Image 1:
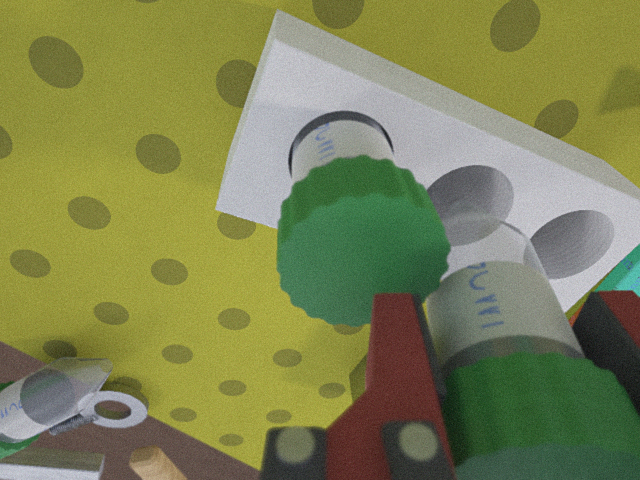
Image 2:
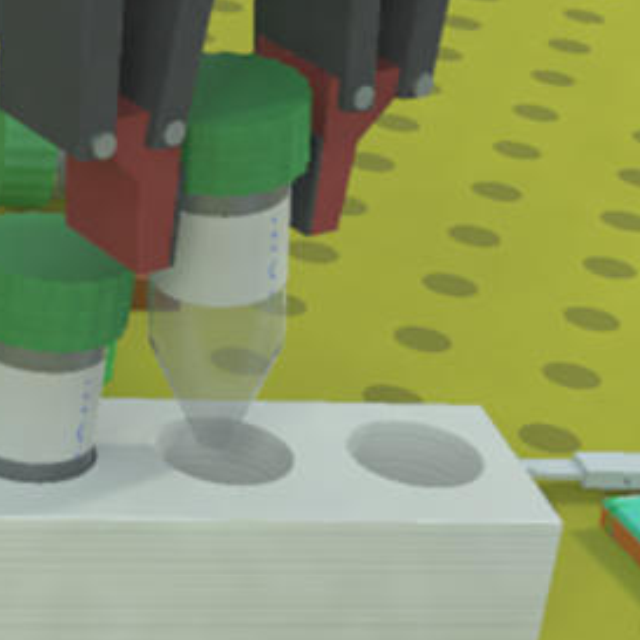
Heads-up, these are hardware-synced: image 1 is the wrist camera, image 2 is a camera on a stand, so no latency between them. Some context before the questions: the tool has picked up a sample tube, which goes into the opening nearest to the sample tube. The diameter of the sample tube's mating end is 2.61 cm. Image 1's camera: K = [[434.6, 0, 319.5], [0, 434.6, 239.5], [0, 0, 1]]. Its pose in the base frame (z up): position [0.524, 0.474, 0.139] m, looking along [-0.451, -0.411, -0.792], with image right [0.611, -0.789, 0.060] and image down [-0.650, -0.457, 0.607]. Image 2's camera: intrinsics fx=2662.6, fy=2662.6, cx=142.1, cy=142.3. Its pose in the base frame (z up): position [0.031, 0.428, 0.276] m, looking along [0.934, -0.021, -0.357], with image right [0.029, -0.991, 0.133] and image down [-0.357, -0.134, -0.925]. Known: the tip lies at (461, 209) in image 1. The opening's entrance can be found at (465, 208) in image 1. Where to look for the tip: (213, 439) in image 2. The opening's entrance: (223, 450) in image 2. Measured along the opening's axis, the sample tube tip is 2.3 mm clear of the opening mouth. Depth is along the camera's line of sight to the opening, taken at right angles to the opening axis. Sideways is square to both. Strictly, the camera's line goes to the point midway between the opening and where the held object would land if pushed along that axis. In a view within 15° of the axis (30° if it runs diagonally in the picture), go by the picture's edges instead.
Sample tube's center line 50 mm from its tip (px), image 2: (219, 214)
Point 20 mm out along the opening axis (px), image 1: (490, 251)
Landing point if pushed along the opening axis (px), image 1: (458, 205)
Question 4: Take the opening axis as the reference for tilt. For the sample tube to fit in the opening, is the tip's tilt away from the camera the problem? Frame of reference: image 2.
Yes
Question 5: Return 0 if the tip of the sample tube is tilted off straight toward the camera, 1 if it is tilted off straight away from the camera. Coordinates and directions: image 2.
1
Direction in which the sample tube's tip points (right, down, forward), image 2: [-0.01, 0.89, 0.45]
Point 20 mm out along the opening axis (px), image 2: (238, 359)
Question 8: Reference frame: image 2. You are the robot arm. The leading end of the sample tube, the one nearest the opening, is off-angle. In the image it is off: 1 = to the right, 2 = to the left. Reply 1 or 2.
1
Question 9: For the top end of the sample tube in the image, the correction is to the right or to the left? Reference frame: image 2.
right
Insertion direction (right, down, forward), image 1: [-0.06, -0.61, 0.79]
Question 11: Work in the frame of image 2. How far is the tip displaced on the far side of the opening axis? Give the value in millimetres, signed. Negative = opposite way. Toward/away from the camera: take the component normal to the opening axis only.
-0.6
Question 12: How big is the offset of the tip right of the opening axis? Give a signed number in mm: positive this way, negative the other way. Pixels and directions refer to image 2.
-2.3
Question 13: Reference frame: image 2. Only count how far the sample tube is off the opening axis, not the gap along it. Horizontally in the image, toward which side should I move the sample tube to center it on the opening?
The right.
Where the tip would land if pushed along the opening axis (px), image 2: (211, 449)
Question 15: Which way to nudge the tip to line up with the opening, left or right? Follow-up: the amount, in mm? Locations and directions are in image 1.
Right, 1.1 mm
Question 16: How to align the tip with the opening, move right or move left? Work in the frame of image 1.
Right
